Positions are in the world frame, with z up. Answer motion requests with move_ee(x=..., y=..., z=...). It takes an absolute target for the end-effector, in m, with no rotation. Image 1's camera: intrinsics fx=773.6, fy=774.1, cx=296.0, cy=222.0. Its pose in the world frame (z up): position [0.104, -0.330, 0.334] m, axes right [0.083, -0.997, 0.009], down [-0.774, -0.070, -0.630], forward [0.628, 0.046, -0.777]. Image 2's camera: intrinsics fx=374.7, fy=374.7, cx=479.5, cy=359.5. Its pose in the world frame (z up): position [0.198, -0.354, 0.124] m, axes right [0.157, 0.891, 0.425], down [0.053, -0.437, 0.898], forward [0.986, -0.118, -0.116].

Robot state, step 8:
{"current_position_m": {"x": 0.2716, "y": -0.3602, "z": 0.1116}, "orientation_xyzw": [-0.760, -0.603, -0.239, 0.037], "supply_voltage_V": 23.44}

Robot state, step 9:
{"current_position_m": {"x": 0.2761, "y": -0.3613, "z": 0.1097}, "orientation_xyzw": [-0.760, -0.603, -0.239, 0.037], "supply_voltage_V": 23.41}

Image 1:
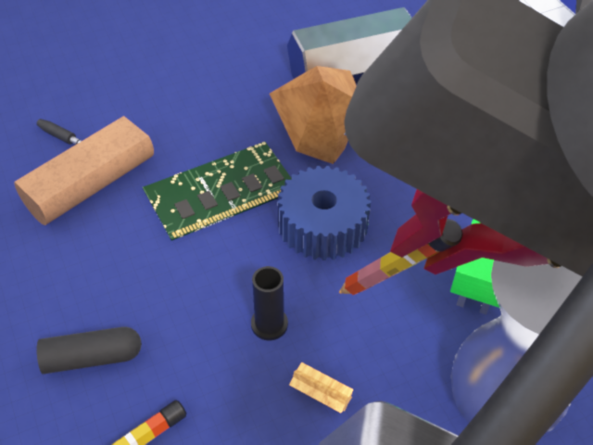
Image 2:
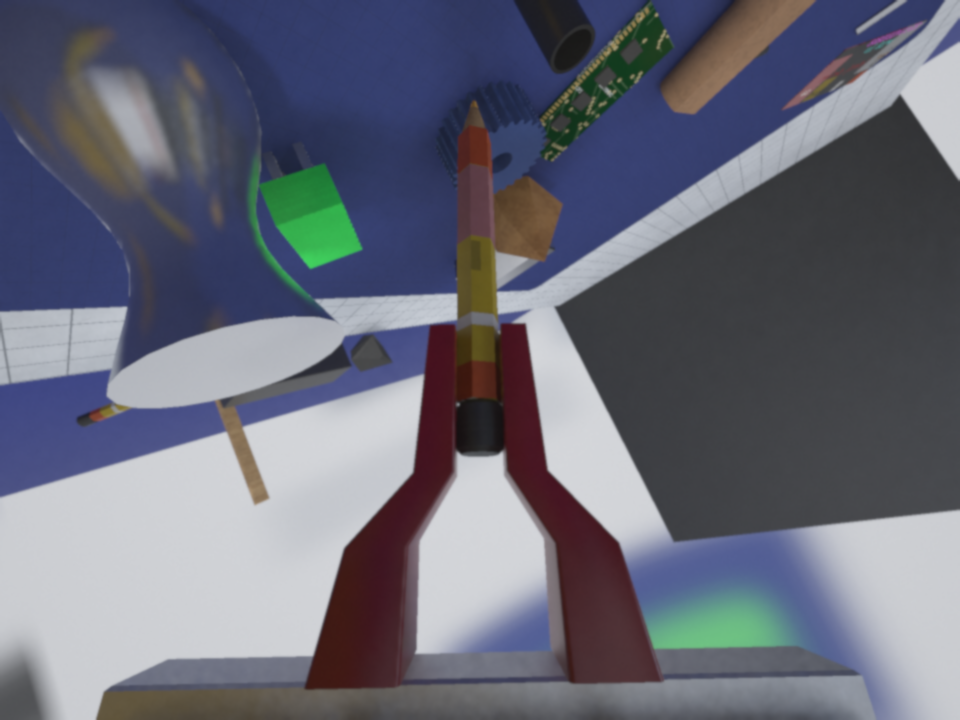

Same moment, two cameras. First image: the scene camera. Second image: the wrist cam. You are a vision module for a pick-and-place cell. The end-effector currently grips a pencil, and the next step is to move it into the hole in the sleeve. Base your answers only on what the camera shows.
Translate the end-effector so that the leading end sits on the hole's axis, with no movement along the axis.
move_ee(x=0.2831, y=-0.3278, z=0.1097)

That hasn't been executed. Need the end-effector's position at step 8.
{"x": 0.2716, "y": -0.3602, "z": 0.1116}

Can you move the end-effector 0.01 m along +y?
move_ee(x=0.2761, y=-0.3513, z=0.1097)
